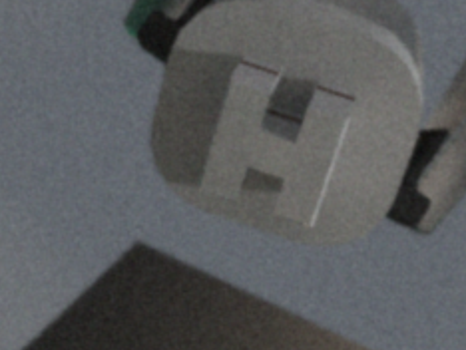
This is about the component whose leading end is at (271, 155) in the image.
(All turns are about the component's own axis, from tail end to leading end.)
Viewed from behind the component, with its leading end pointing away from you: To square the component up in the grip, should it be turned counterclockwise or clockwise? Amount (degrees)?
counterclockwise, 17°

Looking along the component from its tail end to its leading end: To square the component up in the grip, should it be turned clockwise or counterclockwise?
counterclockwise

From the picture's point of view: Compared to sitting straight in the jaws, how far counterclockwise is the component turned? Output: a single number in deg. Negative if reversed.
17

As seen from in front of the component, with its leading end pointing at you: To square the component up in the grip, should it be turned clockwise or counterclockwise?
clockwise
